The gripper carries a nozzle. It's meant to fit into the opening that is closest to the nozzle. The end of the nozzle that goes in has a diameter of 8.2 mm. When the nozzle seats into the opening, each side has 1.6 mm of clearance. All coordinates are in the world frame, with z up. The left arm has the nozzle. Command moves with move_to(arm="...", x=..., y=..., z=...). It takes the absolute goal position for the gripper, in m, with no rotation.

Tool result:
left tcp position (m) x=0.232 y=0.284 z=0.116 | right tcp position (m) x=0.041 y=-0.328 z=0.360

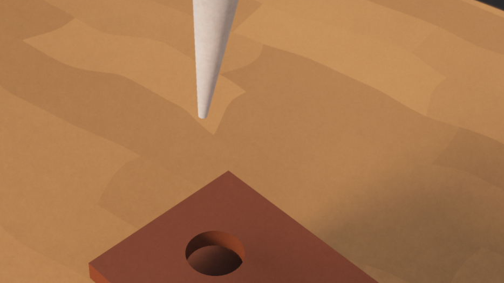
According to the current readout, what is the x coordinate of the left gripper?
0.232

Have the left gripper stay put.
move_to(arm="left", x=0.232, y=0.284, z=0.116)

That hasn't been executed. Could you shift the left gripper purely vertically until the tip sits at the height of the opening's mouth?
move_to(arm="left", x=0.232, y=0.284, z=0.087)
